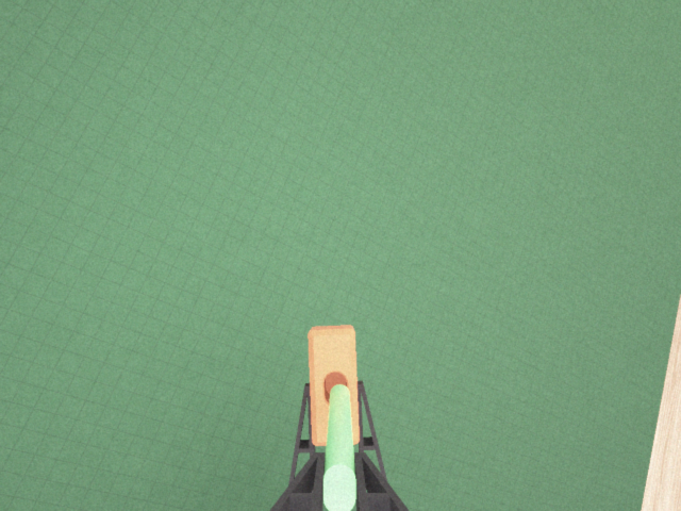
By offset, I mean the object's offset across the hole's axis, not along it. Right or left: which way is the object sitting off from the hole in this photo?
right
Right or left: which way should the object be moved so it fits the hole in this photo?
left
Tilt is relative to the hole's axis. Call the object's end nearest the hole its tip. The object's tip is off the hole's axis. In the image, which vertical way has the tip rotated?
Up
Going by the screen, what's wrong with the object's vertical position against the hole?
It's low
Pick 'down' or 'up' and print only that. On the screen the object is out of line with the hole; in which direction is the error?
down
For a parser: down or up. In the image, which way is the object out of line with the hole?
down
